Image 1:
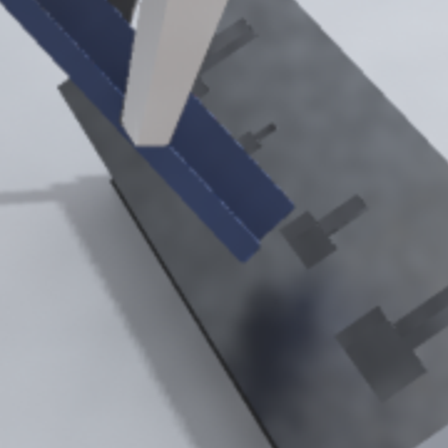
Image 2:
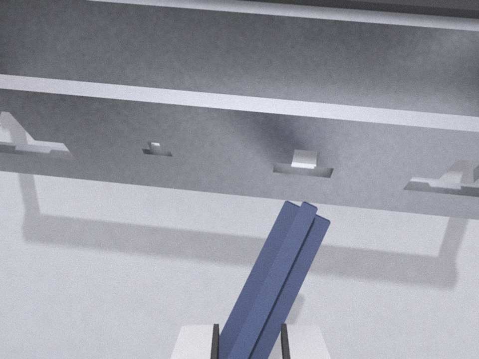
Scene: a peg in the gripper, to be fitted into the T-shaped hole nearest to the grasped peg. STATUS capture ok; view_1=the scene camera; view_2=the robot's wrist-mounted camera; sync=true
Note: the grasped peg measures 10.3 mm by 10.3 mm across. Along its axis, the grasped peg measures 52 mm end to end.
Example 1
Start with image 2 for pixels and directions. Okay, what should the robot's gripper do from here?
Swing the peg's tail end 21° to the right and 7° toward the viewer, pivoting on its tip. Shift the peg 1.6 mm to the left and 7.7 mm toward the viewer. Then guide it straight in.
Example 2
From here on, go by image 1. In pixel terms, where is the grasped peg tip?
(266, 231)
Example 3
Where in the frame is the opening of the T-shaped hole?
(328, 225)
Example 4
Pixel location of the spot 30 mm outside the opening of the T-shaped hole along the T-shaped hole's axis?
(226, 66)
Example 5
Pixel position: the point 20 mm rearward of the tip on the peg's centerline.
(168, 124)
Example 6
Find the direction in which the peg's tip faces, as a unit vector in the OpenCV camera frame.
[0.66, 0.73, 0.17]
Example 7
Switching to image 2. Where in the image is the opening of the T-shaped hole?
(304, 163)
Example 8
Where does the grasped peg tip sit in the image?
(309, 208)
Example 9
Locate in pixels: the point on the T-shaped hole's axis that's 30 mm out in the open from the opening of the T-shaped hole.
(292, 322)
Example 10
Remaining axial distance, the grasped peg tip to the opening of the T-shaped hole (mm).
6.5 mm
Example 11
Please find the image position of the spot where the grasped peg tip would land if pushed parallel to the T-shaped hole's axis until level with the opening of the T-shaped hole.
(311, 179)
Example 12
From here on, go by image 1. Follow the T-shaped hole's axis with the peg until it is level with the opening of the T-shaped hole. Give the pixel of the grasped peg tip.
(288, 263)
